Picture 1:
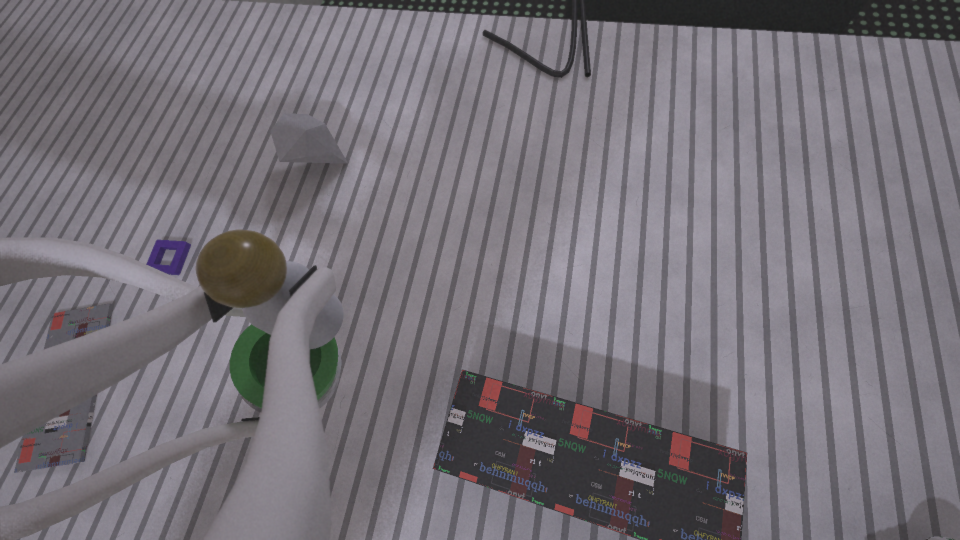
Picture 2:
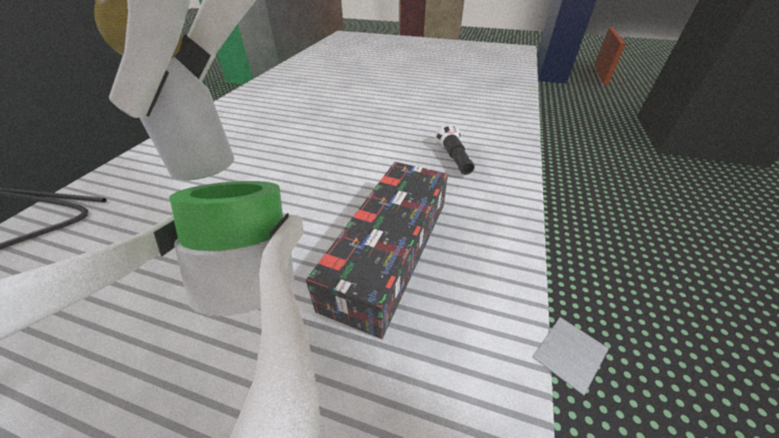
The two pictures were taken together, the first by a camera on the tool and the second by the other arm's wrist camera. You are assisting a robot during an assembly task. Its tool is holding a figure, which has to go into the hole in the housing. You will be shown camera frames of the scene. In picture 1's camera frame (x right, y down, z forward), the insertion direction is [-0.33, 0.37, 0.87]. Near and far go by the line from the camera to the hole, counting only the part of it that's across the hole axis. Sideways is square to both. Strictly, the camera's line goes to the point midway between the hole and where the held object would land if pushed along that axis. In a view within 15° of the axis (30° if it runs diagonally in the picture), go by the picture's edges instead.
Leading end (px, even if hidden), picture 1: (312, 318)
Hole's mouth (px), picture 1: (286, 357)
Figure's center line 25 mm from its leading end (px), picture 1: (280, 295)
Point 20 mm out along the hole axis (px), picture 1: (280, 346)
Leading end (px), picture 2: (203, 165)
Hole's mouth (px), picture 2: (227, 190)
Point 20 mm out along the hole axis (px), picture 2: (218, 132)
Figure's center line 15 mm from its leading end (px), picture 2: (186, 126)
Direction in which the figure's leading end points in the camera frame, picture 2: [0.05, 0.79, 0.61]
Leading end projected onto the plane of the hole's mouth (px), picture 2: (207, 185)
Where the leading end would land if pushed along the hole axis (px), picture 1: (313, 324)

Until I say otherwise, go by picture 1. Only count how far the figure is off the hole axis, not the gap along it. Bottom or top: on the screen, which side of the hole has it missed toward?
top

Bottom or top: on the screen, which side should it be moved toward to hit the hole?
bottom

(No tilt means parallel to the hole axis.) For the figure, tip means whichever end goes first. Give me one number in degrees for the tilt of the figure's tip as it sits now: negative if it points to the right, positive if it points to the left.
-19.6°

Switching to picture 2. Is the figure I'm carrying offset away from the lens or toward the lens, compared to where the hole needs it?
It's offset away from the lens.
